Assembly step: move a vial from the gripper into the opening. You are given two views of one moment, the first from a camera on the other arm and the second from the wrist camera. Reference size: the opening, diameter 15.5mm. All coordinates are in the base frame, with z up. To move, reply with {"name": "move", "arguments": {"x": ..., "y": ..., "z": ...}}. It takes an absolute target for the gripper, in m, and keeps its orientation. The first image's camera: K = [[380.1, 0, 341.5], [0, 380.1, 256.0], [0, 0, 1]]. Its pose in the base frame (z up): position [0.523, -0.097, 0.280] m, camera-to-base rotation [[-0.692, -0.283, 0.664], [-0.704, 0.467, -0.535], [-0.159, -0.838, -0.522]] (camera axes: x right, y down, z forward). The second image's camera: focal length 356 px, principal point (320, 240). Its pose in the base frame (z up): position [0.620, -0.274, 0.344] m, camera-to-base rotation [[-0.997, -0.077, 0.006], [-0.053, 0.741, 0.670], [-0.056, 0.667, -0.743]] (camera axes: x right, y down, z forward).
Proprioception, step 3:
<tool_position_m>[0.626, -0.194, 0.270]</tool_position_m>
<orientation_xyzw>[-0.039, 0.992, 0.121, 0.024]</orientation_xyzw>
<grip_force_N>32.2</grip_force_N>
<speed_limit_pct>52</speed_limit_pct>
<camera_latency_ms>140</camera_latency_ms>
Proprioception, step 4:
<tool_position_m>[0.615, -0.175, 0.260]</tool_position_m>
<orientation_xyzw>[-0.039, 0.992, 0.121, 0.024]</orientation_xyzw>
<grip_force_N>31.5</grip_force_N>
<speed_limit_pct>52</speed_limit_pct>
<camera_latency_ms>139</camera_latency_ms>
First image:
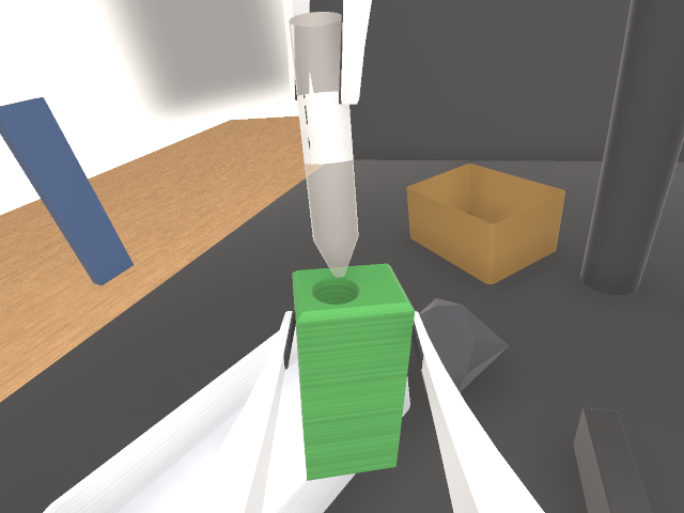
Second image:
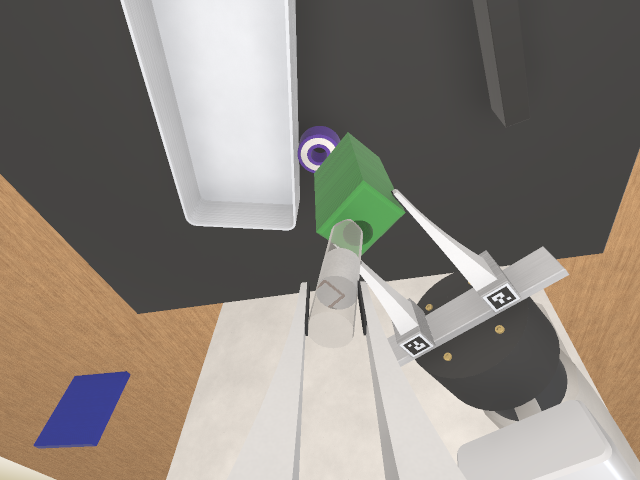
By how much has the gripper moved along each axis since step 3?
[-0.011, 0.019, -0.010]
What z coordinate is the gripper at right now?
0.260
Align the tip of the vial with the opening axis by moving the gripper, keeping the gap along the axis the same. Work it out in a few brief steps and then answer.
Now at [0.615, -0.175, 0.260]
Move by [-0.005, 0.007, 0.001]
x: 0.615 - 0.005 = 0.610
y: -0.175 + 0.007 = -0.168
z: 0.260 + 0.001 = 0.261
Answer: {"name": "move", "arguments": {"x": 0.610, "y": -0.168, "z": 0.261}}
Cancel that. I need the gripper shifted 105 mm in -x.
{"name": "move", "arguments": {"x": 0.510, "y": -0.175, "z": 0.260}}
